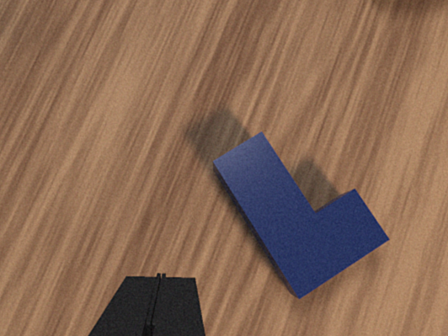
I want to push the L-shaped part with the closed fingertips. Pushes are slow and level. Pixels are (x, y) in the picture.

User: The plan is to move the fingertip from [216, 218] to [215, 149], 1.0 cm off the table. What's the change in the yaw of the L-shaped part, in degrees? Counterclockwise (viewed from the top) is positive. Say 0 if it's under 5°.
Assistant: -12
